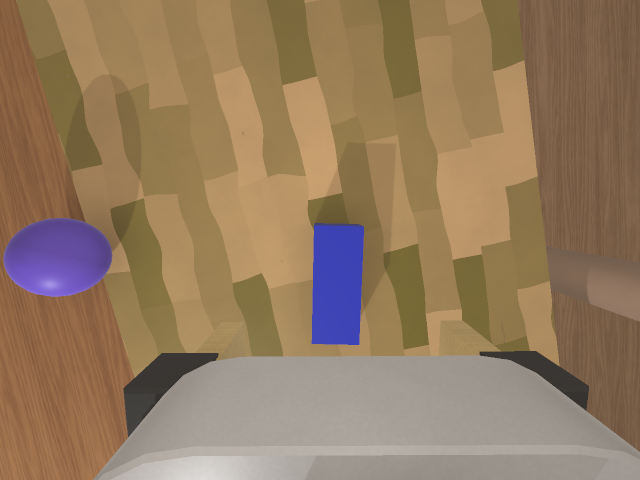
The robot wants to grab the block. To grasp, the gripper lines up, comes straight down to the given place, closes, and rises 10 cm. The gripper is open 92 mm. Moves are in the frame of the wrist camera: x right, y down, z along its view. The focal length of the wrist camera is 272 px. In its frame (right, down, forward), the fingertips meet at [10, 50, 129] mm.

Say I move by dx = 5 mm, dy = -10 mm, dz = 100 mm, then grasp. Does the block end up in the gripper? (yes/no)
no
